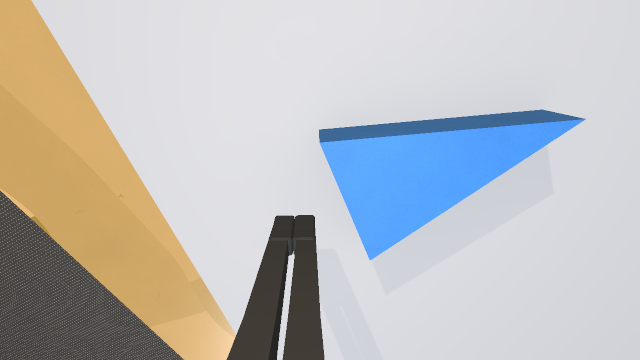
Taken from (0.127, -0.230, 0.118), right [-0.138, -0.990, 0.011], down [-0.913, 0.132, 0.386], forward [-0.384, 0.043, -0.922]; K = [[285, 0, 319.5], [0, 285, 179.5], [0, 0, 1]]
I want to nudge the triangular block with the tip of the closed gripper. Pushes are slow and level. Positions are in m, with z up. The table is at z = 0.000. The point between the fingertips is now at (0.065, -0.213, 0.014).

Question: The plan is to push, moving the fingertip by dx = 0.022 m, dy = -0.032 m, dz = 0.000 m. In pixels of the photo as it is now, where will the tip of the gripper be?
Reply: (366, 164)

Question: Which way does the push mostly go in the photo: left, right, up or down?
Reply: right

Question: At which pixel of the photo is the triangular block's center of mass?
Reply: (412, 170)

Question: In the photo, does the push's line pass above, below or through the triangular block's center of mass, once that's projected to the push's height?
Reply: Above it

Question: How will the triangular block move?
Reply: It slides, and turns clockwise by about 15° (seen from above).
